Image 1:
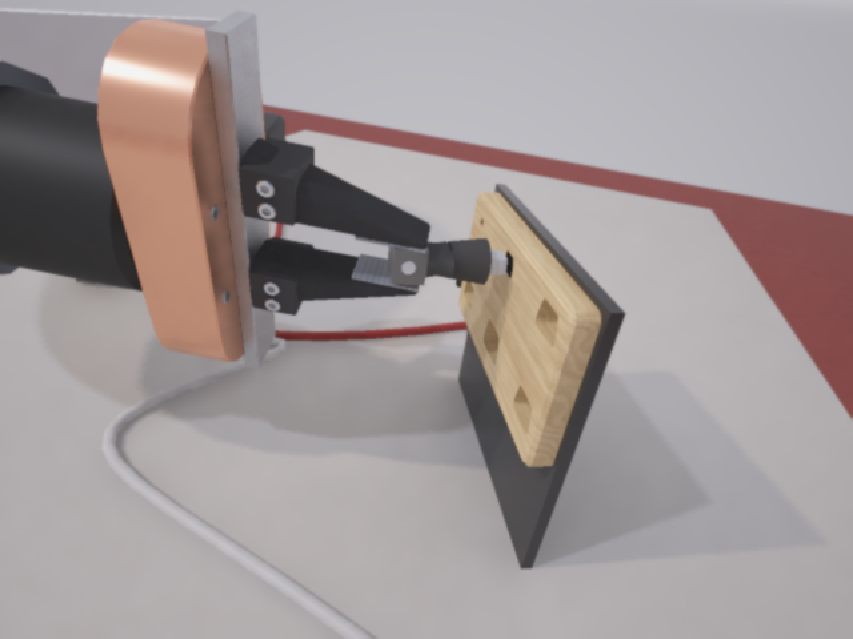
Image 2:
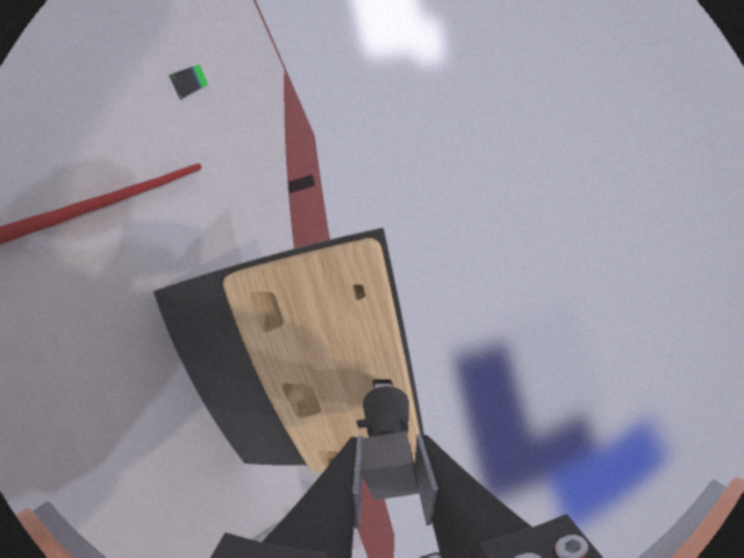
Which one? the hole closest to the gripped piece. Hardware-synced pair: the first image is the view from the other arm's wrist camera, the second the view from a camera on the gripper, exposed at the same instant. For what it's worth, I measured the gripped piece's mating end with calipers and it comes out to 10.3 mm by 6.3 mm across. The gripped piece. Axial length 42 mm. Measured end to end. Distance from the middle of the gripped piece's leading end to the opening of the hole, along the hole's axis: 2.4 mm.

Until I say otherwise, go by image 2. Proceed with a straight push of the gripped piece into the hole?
Yes. It's lined up and straight, so guide it straight in.
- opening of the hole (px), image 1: (508, 263)
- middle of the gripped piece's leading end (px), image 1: (503, 262)
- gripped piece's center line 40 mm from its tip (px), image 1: (396, 256)
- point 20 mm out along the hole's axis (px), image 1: (456, 260)
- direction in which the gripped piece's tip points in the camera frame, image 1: [0.98, 0.03, 0.19]
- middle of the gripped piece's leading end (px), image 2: (385, 392)
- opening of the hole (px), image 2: (384, 389)
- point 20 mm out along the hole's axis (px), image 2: (386, 424)
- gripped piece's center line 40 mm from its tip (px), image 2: (390, 478)
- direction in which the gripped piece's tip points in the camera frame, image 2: [0.00, -0.24, 0.97]
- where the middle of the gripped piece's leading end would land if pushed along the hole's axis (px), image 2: (384, 389)
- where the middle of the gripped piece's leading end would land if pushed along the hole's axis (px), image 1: (509, 262)

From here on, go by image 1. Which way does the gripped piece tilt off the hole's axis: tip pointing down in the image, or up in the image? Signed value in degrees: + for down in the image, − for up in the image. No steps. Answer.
0
